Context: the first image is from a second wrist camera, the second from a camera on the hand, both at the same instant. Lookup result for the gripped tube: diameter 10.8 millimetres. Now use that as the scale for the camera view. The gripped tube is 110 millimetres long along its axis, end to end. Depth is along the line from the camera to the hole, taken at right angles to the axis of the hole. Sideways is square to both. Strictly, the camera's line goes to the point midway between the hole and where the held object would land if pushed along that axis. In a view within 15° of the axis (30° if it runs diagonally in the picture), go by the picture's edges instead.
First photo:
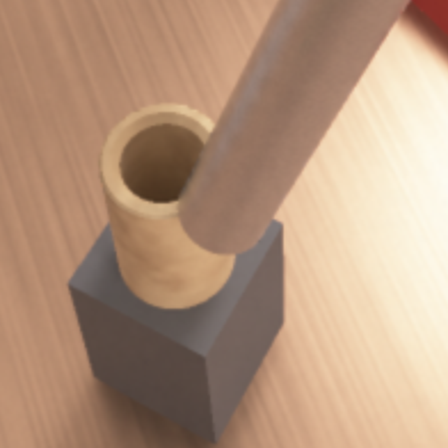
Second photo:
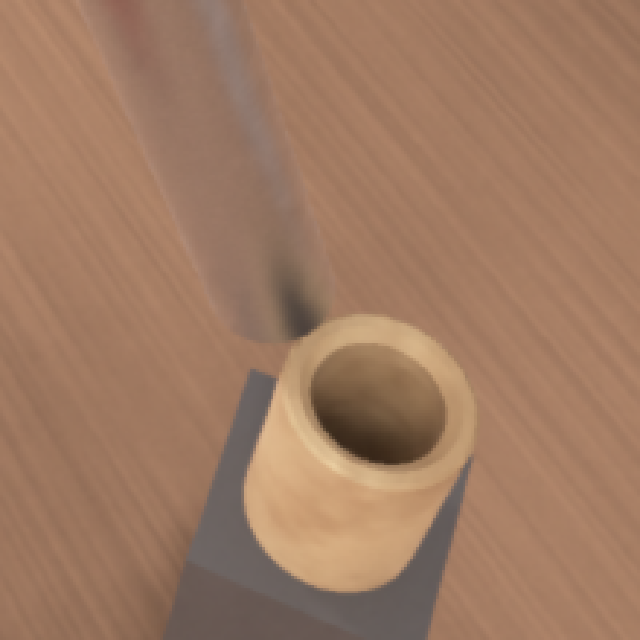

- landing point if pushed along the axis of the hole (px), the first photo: (223, 226)
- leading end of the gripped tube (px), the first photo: (222, 212)
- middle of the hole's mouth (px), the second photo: (380, 397)
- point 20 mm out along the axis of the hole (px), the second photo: (427, 292)
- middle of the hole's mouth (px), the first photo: (163, 158)
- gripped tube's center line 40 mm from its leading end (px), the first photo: (325, 29)
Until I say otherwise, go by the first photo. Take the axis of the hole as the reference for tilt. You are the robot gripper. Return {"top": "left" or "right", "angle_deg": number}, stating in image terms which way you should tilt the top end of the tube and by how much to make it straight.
{"top": "left", "angle_deg": 16}
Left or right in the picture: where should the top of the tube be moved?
Left
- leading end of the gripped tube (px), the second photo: (270, 286)
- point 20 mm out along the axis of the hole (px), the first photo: (151, 70)
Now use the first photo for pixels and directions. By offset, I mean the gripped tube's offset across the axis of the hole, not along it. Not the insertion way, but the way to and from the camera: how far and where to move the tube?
10.1 mm farther from the camera
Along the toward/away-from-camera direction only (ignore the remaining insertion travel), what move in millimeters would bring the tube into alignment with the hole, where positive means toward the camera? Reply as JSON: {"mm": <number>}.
{"mm": -10.1}
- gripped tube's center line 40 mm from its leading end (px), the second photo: (181, 53)
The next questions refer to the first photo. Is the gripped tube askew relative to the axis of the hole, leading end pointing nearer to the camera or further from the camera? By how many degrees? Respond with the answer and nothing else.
further, 3 deg
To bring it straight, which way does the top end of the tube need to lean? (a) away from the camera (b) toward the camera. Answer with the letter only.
a
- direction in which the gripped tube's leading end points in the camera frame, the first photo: [-0.28, 0.61, 0.74]
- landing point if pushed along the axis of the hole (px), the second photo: (264, 305)
